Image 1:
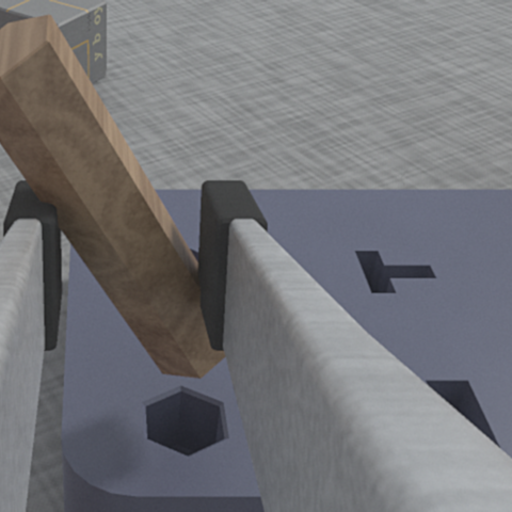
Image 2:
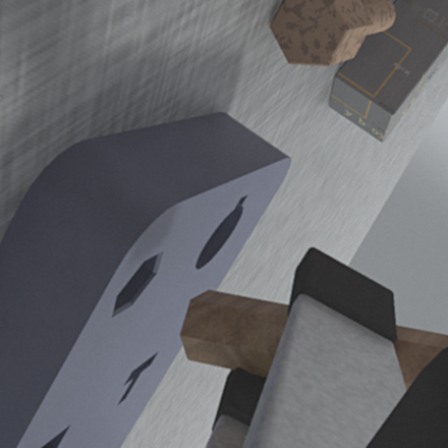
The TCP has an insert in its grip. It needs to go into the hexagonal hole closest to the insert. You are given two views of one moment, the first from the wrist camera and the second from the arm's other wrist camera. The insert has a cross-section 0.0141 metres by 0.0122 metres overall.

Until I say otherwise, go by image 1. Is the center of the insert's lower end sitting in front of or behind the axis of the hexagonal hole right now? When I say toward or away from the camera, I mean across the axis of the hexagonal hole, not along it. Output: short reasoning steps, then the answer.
Image 1: tip at (196, 345), hexagonal hole at (184, 419)
Image 2: tip at (197, 324), hexagonal hole at (137, 284)
Let g be the gap along the axis, d the offset away from image 1's camera, and s the offset to the right in image 1
s ≈ 1.0 mm
In image 1 it looks 11.6 mm out along the axis: 0.69 g + 0.73 d = 11.6
In image 2 it looks 13.7 mm out along the axis: 0.97 g + 0.23 d + 0.09 s = 13.7
Solving: g = 13.2 mm, d = 3.4 mm
Answer: Behind
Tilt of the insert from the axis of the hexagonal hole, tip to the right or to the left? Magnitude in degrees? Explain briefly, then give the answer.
Tip at (196, 345)
50 mm back along its center line: (37, 99)
If it were straight, that would be at (223, 45)
The difference has a component of 178.8 px to the left
At about 8.03 px/mm, that's 178.8 / 8.03 = 22.3 mm
Its rear end leans asin(22.3 / 50) = 26° that way, so its tip points to the right
Answer: 26 degrees right
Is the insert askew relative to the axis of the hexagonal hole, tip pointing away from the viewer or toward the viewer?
Away
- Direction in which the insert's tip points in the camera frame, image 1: [0.46, 0.67, 0.58]
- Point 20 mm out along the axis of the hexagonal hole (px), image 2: (222, 344)
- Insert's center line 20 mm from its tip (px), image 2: (292, 343)
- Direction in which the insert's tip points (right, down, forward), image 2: [-0.95, -0.14, 0.28]
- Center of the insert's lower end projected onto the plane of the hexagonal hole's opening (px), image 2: (142, 285)
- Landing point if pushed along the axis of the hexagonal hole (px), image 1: (191, 404)
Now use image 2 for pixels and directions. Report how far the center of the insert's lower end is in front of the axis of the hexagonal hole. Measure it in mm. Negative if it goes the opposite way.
-3.6
